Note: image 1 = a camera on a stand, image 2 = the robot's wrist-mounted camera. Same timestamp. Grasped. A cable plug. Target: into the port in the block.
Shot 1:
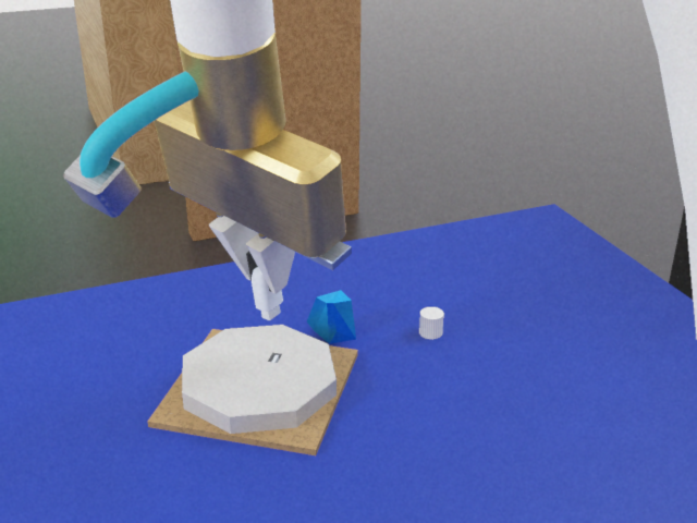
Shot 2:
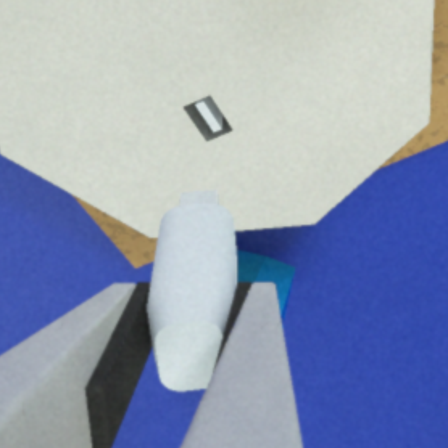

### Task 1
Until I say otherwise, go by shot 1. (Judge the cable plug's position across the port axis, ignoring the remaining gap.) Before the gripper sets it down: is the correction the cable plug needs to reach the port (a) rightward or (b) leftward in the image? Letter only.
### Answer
a
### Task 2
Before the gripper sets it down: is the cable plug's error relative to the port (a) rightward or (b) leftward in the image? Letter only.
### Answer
b
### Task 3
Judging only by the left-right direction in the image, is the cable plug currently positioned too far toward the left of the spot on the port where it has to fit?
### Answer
Yes
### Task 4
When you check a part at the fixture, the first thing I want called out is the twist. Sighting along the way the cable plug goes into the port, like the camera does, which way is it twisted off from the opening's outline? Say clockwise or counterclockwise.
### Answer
clockwise
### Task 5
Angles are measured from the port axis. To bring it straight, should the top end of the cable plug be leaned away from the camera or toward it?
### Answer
Lean it 2 degrees away from the camera.
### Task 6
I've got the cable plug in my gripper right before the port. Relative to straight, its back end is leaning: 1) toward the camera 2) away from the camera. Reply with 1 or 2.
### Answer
1
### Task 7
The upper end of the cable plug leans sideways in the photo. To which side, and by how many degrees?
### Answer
Left, 6°
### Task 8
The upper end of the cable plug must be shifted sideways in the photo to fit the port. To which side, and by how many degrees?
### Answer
Right, 6°
